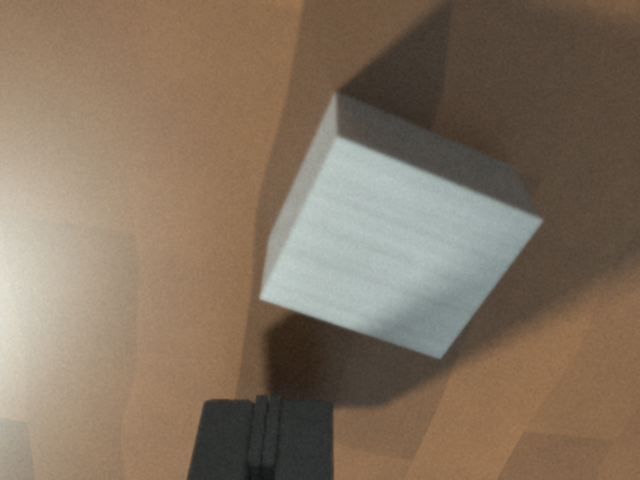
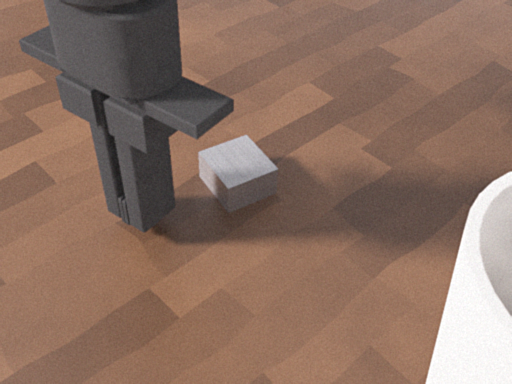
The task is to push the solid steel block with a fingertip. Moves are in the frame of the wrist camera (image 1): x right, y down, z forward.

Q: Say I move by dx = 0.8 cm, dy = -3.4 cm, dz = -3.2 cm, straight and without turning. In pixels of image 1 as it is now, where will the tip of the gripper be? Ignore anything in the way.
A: [308, 266]

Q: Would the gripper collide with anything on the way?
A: Yes
